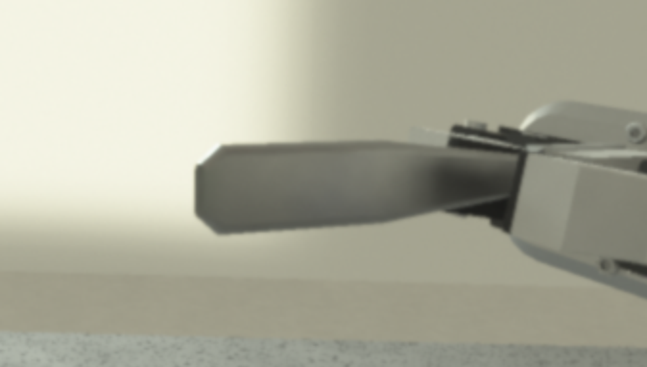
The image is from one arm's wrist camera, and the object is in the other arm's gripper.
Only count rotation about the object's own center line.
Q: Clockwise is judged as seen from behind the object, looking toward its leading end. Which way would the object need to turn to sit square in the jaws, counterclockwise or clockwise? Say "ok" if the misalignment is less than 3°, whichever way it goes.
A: Counterclockwise
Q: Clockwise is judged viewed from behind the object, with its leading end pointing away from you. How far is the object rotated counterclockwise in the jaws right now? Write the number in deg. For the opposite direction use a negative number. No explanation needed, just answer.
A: -5
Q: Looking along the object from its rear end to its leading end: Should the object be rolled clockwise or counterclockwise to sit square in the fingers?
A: Counterclockwise
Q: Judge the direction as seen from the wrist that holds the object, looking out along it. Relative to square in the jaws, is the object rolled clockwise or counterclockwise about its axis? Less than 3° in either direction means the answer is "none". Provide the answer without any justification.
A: Clockwise
